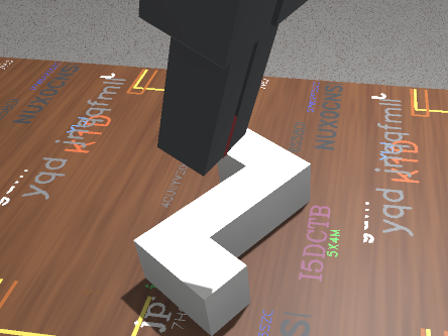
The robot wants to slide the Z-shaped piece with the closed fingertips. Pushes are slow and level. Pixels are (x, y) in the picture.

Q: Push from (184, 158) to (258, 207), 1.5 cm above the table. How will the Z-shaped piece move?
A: It slides, and turns clockwise by about 35° (seen from above).
